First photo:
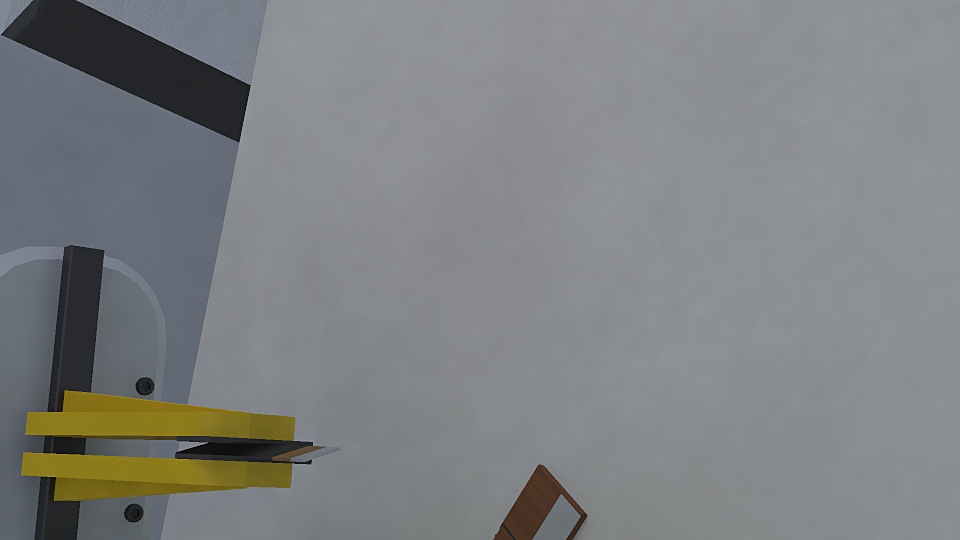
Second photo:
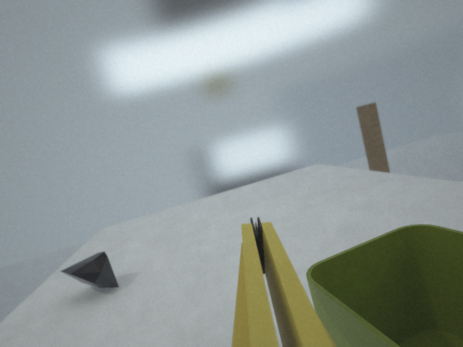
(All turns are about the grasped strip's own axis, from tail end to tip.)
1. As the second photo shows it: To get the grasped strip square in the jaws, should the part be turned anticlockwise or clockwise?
Anticlockwise
